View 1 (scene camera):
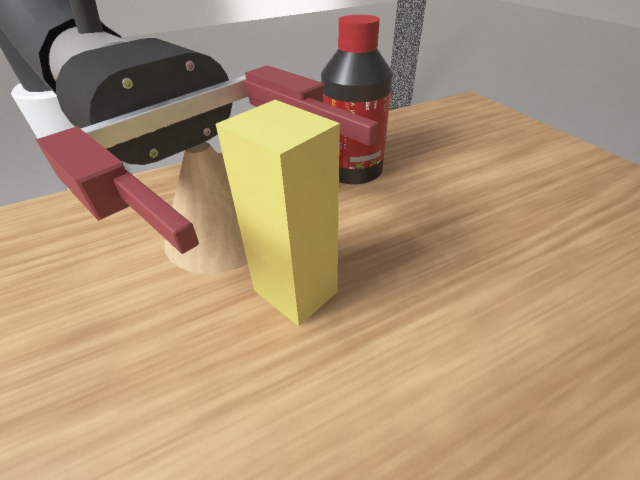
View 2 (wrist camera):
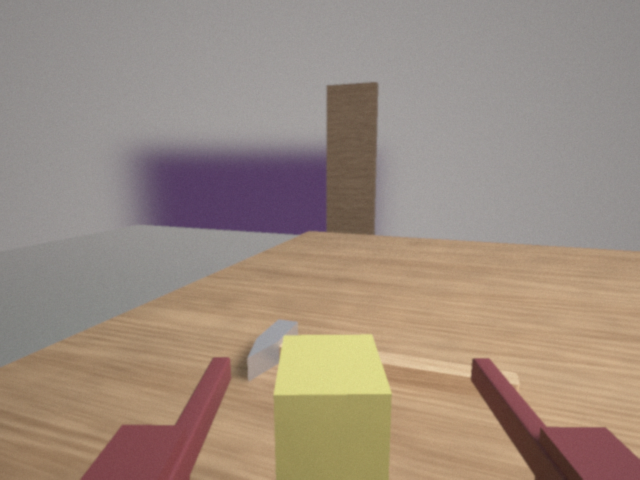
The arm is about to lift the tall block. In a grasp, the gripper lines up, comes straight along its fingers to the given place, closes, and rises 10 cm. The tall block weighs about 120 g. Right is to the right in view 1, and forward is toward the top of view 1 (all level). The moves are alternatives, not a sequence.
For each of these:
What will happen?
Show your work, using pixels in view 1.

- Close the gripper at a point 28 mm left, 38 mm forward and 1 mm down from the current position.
Open fingertips: [152, 174] and [310, 106]
Their height above the table: 93 mm
Way in: clear.
Between the pads: nothing. They close 7 mm short of it.
Answer: The fingers miss it, and close on air.

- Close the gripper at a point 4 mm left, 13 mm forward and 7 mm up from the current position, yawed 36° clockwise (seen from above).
Open fingertips: [172, 157] and [394, 133]
Their height above the table: 101 mm
Way in: a finger hits the bottle at [337, 50].
Answer: A finger hits the bottle on the way in.
